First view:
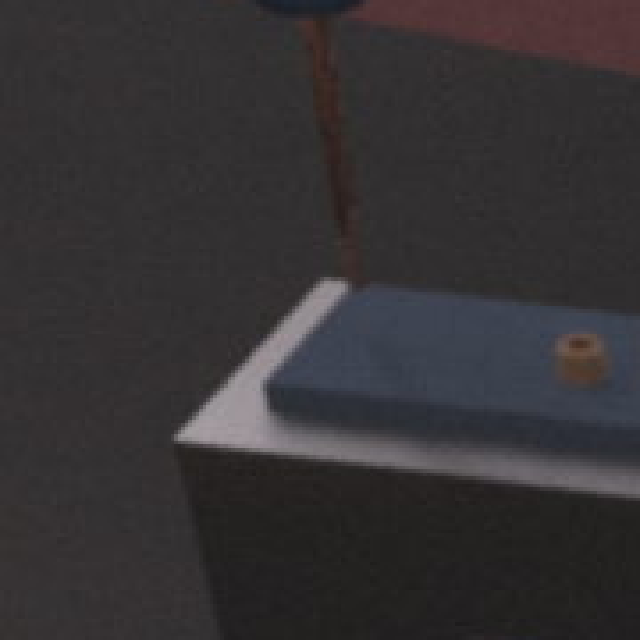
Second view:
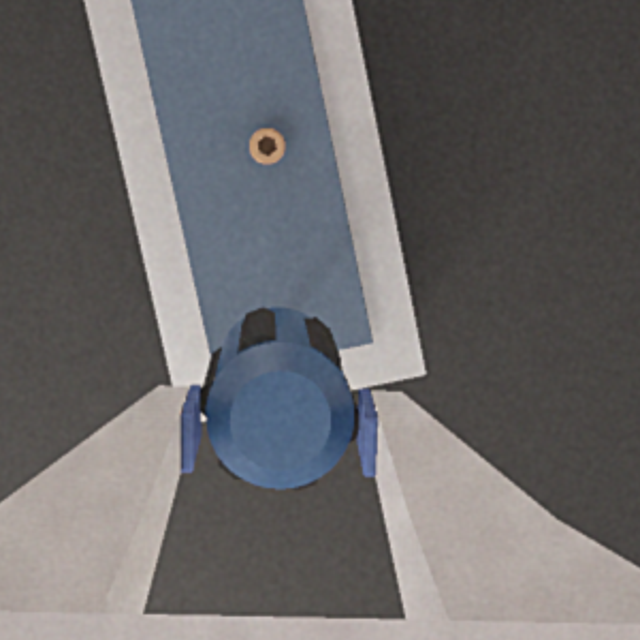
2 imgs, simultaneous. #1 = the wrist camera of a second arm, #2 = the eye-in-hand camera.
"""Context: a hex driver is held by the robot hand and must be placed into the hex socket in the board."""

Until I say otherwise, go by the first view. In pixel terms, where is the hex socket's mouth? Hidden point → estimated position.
(580, 344)

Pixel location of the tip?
(358, 286)

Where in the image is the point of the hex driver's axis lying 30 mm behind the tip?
(324, 76)

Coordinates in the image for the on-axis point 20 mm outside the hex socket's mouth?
(570, 207)

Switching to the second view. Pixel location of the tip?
(275, 330)

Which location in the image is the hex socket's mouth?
(267, 146)

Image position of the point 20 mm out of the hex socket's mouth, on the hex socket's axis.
(264, 146)

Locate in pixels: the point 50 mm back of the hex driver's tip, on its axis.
(278, 375)

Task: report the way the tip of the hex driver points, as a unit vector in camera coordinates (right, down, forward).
[-0.03, -0.14, 0.99]

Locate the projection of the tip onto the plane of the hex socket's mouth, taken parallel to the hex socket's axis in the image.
(275, 329)

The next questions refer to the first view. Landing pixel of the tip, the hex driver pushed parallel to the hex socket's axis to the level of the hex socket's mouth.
(359, 298)

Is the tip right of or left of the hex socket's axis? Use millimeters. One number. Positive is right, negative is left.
-28.4

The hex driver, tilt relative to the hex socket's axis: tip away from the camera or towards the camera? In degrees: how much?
Away, 1.5°

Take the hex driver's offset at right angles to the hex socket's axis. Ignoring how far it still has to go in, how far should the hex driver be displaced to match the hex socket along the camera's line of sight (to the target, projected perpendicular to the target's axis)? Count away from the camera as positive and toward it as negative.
-17.3 mm

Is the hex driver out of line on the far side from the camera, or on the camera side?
On the far side from the camera, 17.3 mm.

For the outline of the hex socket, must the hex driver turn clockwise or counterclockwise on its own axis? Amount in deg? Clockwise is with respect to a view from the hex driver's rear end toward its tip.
Can't tell exactly from this view: somewhere between 17.0° clockwise and 12.0° counterclockwise. I'd look again from closer, or from another side.

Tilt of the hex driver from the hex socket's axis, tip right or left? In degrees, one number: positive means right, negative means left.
0.3
